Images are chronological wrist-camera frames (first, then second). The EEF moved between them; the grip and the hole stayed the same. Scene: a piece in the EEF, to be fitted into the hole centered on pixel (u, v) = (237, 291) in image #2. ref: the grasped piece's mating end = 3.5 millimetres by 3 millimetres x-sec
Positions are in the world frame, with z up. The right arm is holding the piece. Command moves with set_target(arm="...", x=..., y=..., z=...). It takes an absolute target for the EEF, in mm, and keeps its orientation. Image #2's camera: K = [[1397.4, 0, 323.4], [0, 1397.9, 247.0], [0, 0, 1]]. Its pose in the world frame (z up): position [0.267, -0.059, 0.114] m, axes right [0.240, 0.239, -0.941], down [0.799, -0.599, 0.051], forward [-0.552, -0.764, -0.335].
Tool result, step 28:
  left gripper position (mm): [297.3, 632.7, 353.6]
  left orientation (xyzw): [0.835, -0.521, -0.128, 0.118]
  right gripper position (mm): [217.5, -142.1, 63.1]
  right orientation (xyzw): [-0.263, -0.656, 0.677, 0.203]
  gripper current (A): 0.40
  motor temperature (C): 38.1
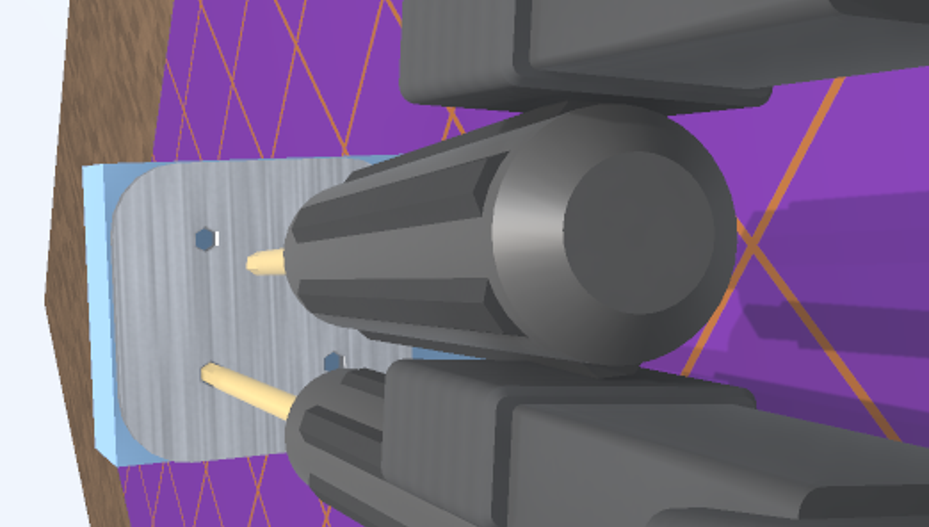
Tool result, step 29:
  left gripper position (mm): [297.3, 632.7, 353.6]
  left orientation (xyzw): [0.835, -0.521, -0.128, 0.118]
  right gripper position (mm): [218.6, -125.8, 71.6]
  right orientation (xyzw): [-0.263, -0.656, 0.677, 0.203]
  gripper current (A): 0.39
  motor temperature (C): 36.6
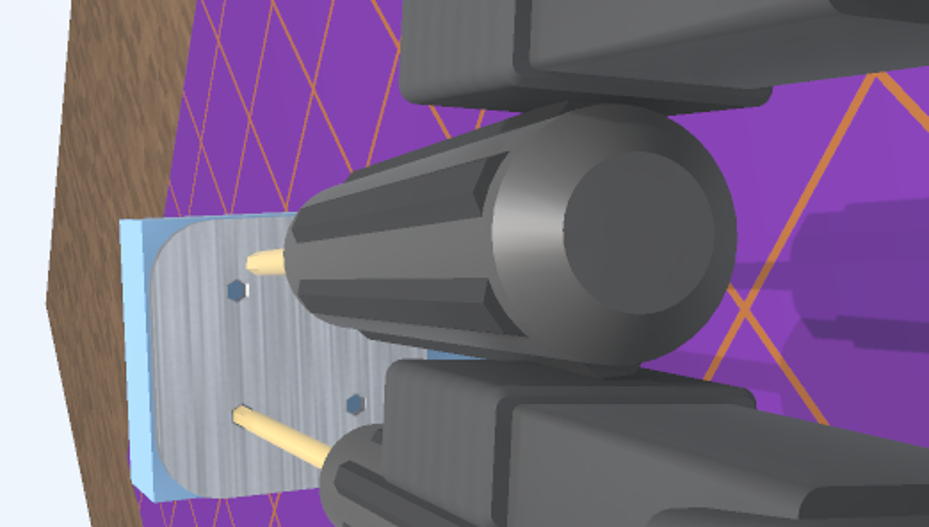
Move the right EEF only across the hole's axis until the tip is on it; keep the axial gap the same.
set_target(arm="right", x=223.2, y=-129.4, z=67.1)
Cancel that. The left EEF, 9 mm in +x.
set_target(arm="left", x=306.3, y=632.7, z=353.6)
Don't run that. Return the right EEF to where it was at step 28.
set_target(arm="right", x=217.5, y=-142.1, z=63.1)
